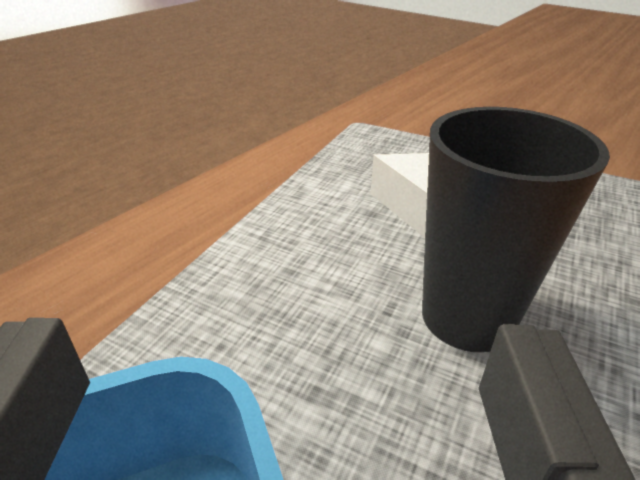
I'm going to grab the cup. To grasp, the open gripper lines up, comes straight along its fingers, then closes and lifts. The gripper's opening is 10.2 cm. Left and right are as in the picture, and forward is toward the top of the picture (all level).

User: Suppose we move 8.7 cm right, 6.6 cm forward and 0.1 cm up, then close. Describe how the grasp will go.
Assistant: A finger catches its edge, and pushes it aside.

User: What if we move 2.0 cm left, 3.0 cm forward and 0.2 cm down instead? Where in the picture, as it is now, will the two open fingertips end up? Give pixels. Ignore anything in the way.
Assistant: (54, 276) and (392, 280)

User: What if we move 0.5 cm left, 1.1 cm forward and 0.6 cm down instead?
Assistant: (80, 335) and (452, 340)
